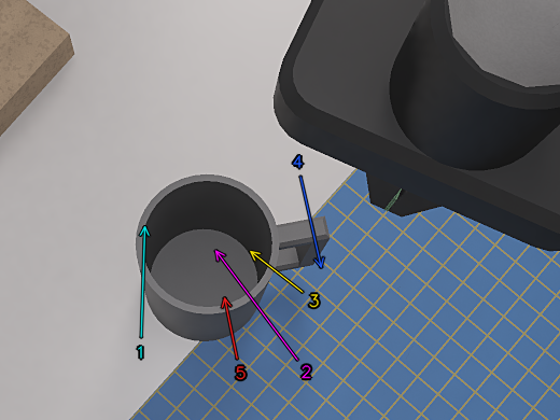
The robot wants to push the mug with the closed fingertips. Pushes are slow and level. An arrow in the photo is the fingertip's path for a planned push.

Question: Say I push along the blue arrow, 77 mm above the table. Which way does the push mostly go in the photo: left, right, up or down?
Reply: down

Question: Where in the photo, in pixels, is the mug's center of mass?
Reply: (216, 265)

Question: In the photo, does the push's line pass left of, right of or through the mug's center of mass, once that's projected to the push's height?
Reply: Right of it

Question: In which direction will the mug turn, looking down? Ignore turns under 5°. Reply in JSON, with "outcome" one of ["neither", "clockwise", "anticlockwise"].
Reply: {"outcome": "clockwise"}
